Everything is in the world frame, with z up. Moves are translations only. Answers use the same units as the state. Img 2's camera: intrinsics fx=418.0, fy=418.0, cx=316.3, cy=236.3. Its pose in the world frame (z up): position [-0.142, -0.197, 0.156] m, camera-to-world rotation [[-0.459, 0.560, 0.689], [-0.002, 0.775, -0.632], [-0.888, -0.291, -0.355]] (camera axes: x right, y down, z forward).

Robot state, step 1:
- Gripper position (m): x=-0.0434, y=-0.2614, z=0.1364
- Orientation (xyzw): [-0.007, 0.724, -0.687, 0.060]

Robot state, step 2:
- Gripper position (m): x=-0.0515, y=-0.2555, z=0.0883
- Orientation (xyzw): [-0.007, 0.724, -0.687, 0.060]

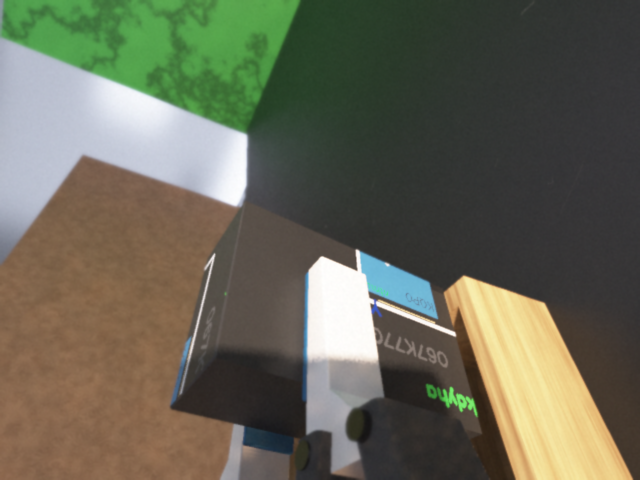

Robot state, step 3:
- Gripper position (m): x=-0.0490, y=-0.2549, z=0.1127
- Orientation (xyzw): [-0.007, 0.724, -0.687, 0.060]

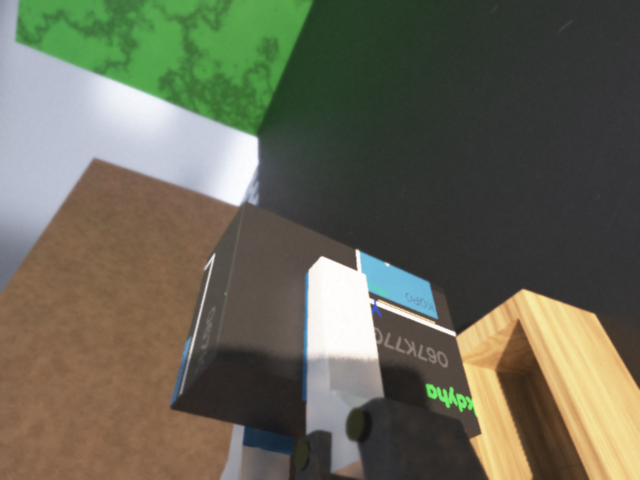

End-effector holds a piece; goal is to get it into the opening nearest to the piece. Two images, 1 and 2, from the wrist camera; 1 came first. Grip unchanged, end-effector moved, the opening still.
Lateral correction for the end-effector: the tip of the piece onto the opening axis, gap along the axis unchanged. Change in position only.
x=-0.0009, y=0.0086, z=0.0000

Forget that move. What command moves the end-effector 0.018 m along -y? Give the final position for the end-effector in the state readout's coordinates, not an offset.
x=-0.0490, y=-0.2729, z=0.1127

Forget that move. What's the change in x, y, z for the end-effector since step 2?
x=0.0025, y=0.0006, z=0.0244
